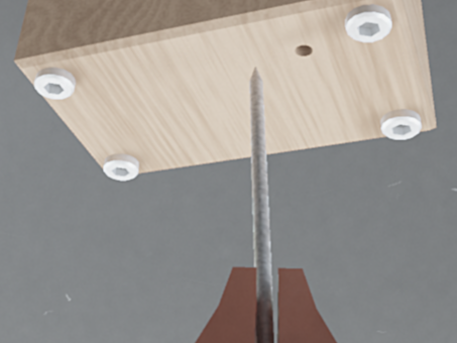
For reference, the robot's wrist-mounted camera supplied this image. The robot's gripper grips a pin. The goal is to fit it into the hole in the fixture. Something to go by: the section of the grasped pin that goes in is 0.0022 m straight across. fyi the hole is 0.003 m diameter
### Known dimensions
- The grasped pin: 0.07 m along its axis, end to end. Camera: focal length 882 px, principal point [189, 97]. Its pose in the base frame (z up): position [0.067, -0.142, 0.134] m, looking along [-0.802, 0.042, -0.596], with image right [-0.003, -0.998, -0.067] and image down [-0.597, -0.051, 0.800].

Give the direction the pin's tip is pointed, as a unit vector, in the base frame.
[-0.12, 0.04, -0.99]
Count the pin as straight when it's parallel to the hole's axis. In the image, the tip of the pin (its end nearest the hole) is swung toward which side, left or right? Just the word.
left
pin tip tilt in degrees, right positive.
-3
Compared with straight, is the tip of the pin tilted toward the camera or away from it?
The tip is tilted 7° away from the camera.
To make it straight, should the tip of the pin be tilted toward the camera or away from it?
The tip should be tilted 7° toward the camera.
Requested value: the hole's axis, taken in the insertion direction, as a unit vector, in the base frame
[0.00, 0.00, -1.00]
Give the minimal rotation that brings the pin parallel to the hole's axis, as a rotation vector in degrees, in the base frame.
[-2, -7, 0]
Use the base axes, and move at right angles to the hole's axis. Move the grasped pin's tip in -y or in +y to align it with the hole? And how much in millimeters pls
-y, 7.7 mm
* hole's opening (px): [303, 50]
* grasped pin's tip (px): [255, 67]
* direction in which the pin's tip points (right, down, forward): [0.03, -0.73, 0.69]
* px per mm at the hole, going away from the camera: 4.0
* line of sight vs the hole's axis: 50°
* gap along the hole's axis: 3.4 mm
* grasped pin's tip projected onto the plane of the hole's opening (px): [255, 51]
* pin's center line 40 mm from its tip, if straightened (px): [249, 300]
